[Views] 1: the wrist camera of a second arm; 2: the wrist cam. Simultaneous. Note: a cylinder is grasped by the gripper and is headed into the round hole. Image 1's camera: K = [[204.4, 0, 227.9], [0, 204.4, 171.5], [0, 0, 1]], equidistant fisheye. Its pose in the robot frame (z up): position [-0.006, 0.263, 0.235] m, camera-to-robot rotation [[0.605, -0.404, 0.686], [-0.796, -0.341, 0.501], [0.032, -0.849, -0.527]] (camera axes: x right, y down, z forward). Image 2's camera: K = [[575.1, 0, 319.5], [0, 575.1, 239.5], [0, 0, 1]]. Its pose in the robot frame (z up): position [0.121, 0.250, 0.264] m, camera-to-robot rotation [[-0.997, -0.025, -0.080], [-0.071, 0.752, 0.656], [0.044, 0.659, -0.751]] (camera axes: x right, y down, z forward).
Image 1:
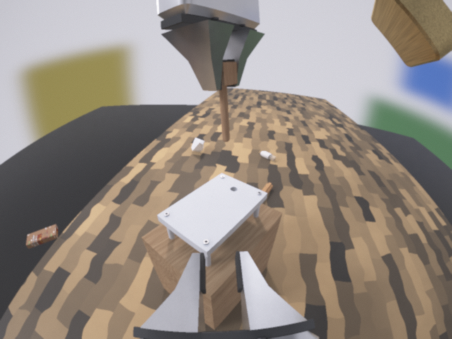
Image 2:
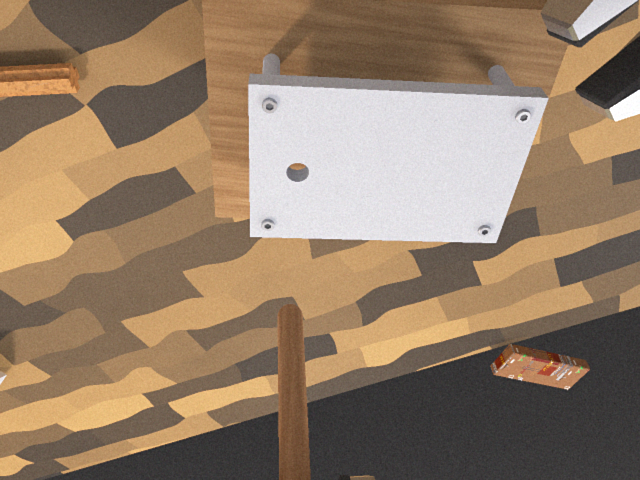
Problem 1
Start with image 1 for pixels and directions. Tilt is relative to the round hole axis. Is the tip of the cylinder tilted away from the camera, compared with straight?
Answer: No

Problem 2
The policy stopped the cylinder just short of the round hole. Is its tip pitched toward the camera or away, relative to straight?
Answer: Its tip is pitched toward the camera.

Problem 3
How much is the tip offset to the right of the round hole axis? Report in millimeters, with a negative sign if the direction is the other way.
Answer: -8.1

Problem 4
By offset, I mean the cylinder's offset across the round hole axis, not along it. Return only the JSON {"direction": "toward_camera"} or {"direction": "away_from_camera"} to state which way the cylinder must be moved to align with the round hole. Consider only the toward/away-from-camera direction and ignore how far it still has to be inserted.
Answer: {"direction": "toward_camera"}

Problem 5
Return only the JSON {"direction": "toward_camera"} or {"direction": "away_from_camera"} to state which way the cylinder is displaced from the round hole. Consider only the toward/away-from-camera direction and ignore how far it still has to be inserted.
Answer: {"direction": "away_from_camera"}

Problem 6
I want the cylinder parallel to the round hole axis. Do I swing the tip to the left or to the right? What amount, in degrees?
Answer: Left, 5 deg

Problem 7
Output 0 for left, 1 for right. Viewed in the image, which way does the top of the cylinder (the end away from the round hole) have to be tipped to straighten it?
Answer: 1
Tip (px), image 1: [226, 141]
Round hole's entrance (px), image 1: [233, 189]
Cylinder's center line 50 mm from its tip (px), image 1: [222, 80]
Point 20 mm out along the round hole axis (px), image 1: [235, 169]
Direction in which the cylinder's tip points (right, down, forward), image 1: [0.05, 0.87, 0.50]
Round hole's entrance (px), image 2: [297, 172]
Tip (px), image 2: [289, 306]
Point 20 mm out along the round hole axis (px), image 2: [298, 216]
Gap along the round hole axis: 41.5 mm
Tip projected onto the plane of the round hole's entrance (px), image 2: [289, 203]
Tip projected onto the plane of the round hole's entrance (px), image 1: [225, 183]

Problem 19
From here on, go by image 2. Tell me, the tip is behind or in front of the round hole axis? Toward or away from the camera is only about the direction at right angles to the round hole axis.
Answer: Behind
